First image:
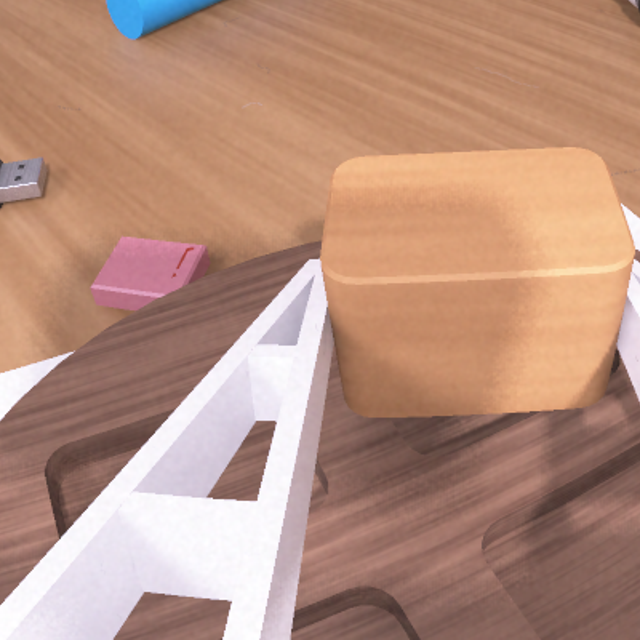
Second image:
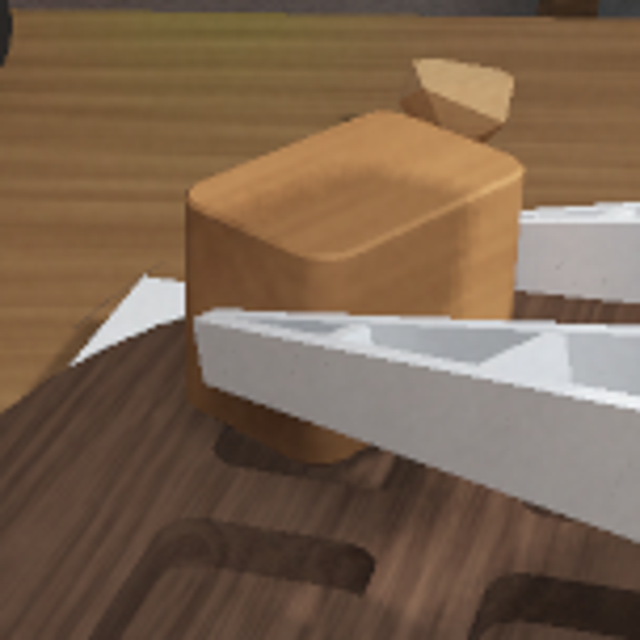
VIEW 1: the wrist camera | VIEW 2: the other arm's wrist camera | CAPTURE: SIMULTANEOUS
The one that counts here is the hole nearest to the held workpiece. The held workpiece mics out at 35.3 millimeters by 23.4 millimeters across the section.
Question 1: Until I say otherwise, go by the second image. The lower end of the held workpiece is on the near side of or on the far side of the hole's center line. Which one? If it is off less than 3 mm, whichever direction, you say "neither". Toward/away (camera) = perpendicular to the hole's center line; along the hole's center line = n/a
Near side

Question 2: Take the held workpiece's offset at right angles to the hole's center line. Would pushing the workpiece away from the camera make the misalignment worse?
No

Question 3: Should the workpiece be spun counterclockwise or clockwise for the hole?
Counterclockwise

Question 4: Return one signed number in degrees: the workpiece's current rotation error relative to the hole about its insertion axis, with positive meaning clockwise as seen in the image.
28

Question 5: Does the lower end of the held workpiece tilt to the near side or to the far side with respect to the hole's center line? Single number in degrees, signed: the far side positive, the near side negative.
3

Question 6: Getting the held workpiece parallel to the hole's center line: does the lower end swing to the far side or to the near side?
Near side
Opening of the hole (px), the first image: (489, 358)
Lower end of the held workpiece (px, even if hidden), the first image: (473, 348)
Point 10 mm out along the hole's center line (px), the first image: (494, 311)
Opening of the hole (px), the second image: (344, 407)
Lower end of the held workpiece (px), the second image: (349, 380)
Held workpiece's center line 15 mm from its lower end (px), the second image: (354, 264)
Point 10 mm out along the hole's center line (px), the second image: (348, 331)
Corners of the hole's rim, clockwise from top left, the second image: (287, 330), (472, 358), (409, 495), (202, 461)
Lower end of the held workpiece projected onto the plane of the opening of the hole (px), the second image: (347, 425)
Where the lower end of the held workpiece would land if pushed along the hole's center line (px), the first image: (470, 375)
